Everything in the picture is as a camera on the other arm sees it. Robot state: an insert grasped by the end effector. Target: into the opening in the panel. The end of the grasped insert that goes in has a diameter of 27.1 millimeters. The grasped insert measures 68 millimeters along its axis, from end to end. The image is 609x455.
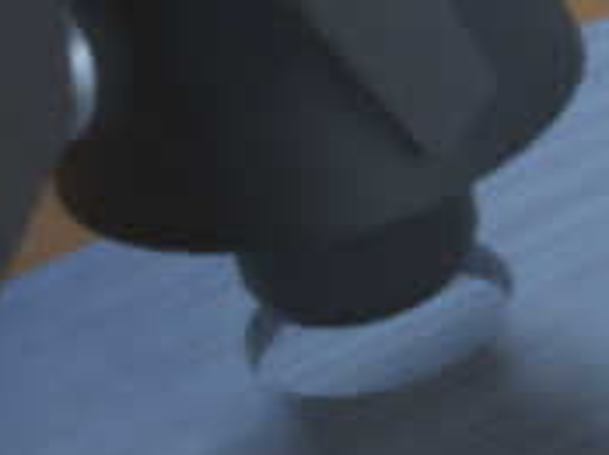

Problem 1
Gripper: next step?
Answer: It's lined up and straight, so guide it straight in.
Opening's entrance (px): (378, 311)
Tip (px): (366, 266)
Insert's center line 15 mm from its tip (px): (334, 151)
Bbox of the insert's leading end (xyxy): [261, 207, 470, 329]
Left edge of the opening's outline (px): (243, 350)
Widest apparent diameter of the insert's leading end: 216 px
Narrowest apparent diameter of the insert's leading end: 110 px
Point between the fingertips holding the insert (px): (301, 46)
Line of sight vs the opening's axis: 58°
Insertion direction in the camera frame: [0.16, 0.89, 0.43]
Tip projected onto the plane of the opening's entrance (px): (378, 311)
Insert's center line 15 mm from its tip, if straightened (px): (334, 151)
